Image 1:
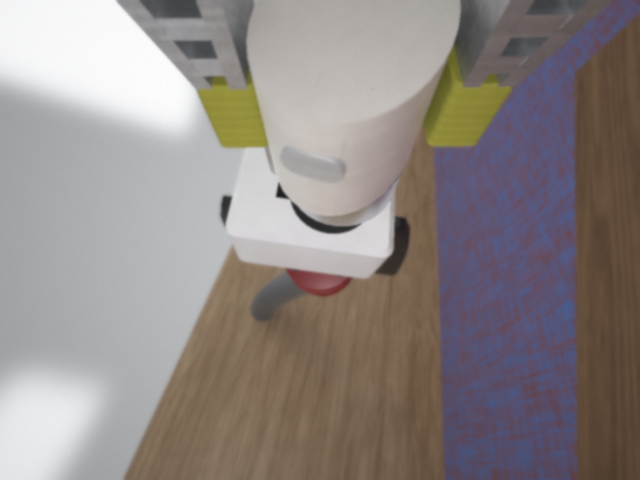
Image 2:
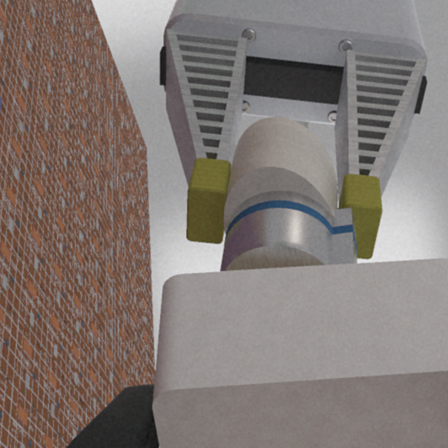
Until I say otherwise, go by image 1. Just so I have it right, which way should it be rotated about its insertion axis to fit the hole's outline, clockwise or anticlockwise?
Anticlockwise
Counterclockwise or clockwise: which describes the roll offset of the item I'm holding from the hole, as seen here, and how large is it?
Clockwise, 11°.
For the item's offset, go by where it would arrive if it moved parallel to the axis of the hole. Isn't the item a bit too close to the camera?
Yes
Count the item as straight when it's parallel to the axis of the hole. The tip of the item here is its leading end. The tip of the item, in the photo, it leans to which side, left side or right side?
right
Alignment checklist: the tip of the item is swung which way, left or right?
right
